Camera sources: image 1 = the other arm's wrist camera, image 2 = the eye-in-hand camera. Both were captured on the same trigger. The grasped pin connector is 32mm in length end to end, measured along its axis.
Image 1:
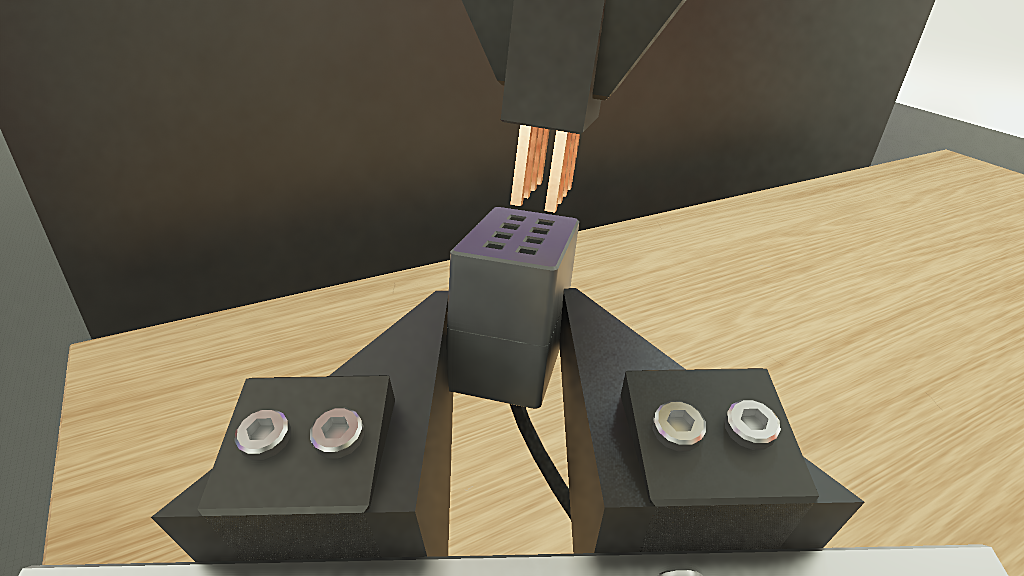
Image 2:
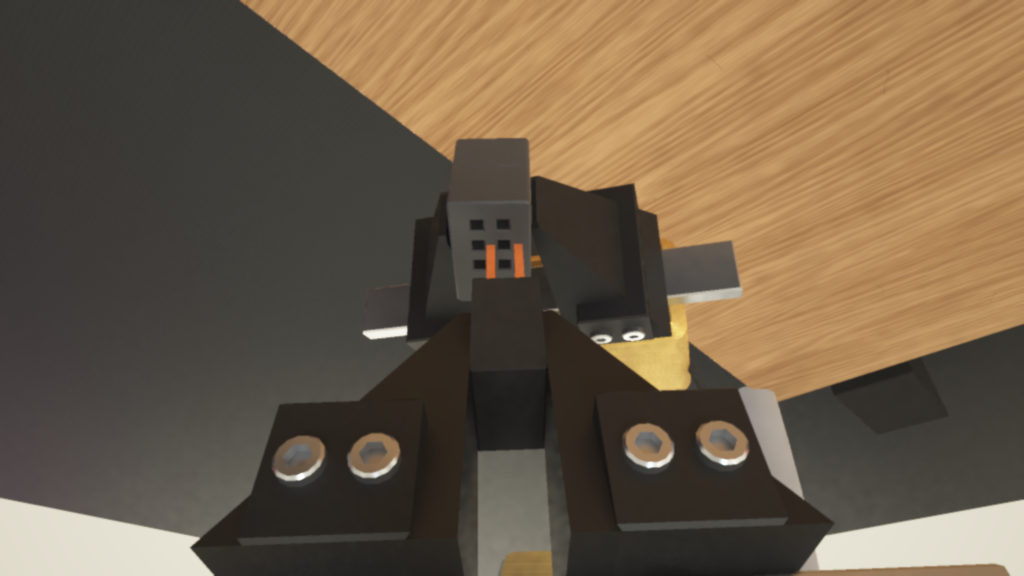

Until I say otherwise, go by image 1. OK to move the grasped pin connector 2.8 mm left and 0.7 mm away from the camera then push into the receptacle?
No. Tilt the grasped pin connector's rear end 2° left, pivoting on its tip. Then make that move, and push it straight in.
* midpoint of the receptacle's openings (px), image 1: (521,232)
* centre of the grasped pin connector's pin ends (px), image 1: (543,195)
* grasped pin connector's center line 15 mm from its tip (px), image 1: (557,96)
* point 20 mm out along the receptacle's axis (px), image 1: (533,105)
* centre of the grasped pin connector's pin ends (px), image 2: (505,278)
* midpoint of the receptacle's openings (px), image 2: (491,255)
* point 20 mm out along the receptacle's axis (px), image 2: (488,328)
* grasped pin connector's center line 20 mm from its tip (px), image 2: (508,356)
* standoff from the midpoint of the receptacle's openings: 6.7 mm
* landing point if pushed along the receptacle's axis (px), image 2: (505,256)
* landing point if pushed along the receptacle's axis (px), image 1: (538,235)
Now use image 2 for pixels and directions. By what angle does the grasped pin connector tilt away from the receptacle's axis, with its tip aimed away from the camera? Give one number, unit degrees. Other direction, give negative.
1
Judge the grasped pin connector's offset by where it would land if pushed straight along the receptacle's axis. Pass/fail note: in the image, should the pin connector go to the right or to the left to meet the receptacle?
To the left
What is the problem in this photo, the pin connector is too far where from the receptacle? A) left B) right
B
